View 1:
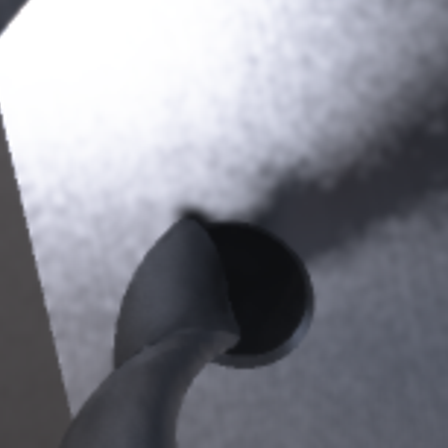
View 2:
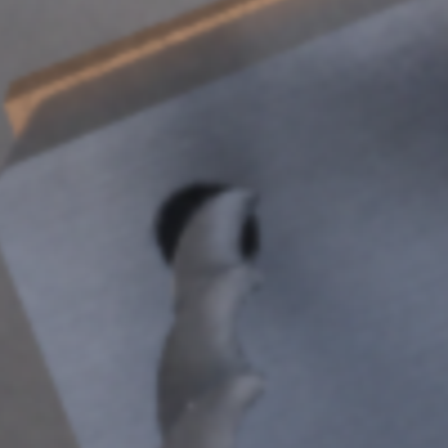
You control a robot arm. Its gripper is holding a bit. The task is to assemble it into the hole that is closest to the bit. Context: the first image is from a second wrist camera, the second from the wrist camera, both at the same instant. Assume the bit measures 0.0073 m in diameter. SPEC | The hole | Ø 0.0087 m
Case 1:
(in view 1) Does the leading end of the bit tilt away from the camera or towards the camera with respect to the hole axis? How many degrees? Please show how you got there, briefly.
If it were straight, the bit would be seen about 27° from end-on
It's seen about 28° from end-on
Its tail end leans 28 - 27 = 1° away from the camera, so its leading end points towards the camera
So: Towards, 1°
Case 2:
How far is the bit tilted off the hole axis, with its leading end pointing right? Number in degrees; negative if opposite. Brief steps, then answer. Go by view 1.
Leading end at [198, 272]
10 mm back along its center line: [169, 350]
If it were straight, that would be at [168, 346]
The difference has a component of 2.8 px right
At about 17.75 px/mm, that's 2.8 / 17.75 = 0.2 mm
Its tail end leans asin(0.2 / 10) = 1° that way, so its leading end points left
So: -1
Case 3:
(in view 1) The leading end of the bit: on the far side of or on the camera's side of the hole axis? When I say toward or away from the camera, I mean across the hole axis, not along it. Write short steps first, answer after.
View 1: leading end at [198, 272], hole at [235, 295]
View 2: leading end at [221, 212], hole at [205, 236]
Let g be the gap along the axis, d the offset away from view 1's camera, and s the offset to the right in view 1
s ≈ -2.6 mm
In view 1 it looks -0.5 mm out along the axis: 0.45 g + 0.89 d + 0.02 s = -0.5
In view 2 it looks 1.4 mm across the axis (right is positive): -0.99 d - 0.12 s = 1.4
Solving: g = 1.2 mm, d = -1.1 mm
So: Camera's side
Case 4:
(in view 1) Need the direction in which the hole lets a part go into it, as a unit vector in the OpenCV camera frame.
[0.25, -0.18, 0.95]
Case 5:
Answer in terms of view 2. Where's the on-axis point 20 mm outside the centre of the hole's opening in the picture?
[202, 325]
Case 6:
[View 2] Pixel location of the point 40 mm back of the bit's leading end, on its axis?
[209, 429]
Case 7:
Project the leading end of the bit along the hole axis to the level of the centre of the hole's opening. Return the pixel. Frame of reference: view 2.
[221, 208]
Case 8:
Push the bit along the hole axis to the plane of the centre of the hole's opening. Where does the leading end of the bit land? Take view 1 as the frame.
[201, 264]
